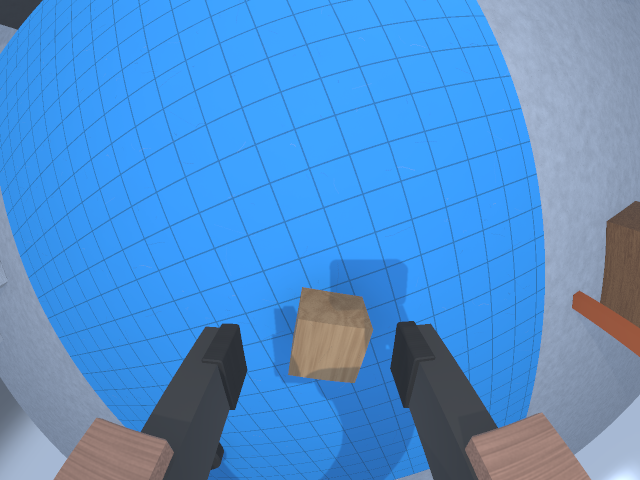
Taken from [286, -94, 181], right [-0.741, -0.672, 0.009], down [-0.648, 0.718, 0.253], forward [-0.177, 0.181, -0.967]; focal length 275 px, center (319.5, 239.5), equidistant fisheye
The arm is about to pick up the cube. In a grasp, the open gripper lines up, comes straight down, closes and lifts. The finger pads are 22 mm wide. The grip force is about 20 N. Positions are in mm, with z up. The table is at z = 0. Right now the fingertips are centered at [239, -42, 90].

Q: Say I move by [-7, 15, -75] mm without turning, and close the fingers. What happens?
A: A finger hits the cube on the way in.

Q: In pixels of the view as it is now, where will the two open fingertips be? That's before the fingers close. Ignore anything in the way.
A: [265, 300] and [356, 299]
